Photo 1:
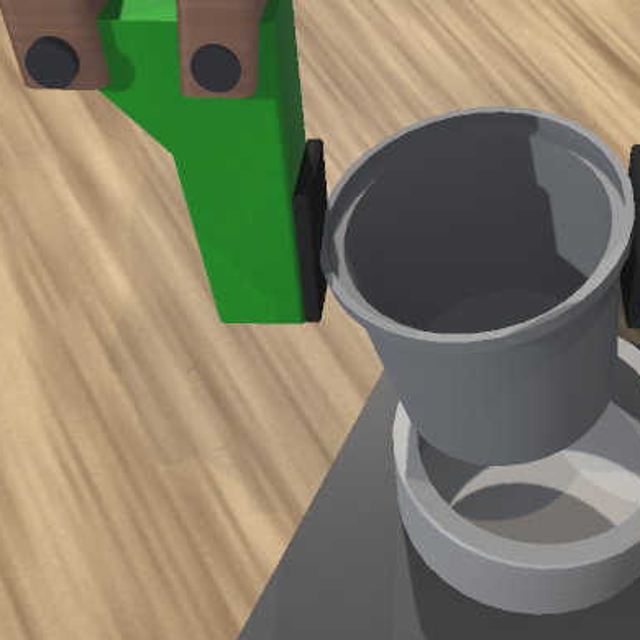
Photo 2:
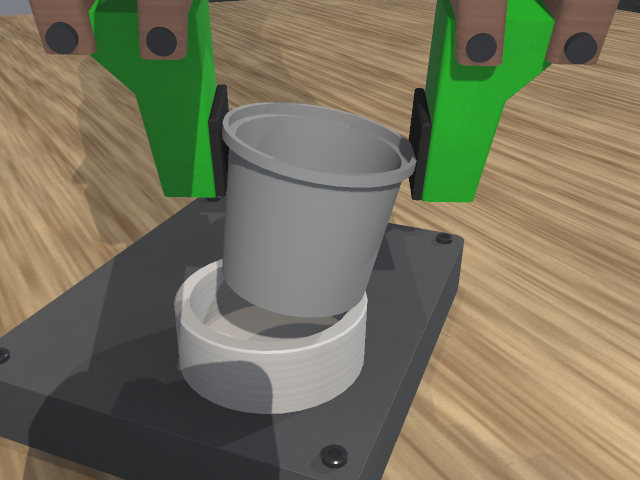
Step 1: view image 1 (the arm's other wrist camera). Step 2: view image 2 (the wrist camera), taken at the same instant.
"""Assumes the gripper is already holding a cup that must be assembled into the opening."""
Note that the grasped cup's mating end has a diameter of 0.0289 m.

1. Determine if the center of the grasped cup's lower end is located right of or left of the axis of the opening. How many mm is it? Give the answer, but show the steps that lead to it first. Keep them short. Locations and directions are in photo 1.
Bottom at [507, 372], opening at [542, 431]
Gap along the axis ≈ 7.4 mm
Pushed straight in, it lands at [505, 403]
Its miss has a component of 39.0 px left
Scale that way ≈ 7.32 px/mm
Offset = 39.0 / 7.32 = 5.3 mm
Final answer: Left, 5.3 mm
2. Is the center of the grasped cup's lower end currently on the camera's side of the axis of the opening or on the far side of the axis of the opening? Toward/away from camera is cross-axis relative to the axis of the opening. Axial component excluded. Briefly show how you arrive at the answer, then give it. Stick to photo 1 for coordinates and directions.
Photo 1: bottom at [507, 372], opening at [542, 431]
Photo 2: bottom at [294, 275], opening at [271, 294]
Let g be the gap along the axis, d the offset away from photo 1's camera, and s the offset to the right in photo 1
s ≈ -5.3 mm
In photo 1 it looks 7.2 mm out along the axis: 0.54 g + 0.84 d + 0.03 s = 7.2
In photo 2 it looks 3.8 mm out along the axis: 0.85 g - 0.51 d + 0.08 s = 3.8
Solving: g = 7.4 mm, d = 4.0 mm
Final answer: Far side
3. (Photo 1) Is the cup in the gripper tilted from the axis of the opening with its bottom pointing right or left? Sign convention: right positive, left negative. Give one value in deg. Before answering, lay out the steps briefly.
Bottom at [507, 372]
20 mm back along its center line: [485, 273]
If it were straight, that would be at [513, 274]
The difference has a component of 27.8 px left
At about 8.49 px/mm, that's 27.8 / 8.49 = 3.3 mm
Its rear end leans asin(3.3 / 20) = 9° that way, so its bottom points right
Final answer: 9
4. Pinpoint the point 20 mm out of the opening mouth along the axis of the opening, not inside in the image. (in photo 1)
[552, 343]
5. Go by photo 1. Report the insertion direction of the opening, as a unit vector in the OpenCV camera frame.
[-0.01, 0.56, 0.83]
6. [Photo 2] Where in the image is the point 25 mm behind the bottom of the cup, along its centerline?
[316, 160]
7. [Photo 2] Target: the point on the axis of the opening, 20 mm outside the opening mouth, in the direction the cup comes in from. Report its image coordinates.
[270, 208]
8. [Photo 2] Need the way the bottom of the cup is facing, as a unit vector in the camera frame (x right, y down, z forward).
[-0.18, 0.87, 0.46]
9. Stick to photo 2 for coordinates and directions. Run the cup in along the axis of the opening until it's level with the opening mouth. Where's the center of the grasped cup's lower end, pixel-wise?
[294, 306]
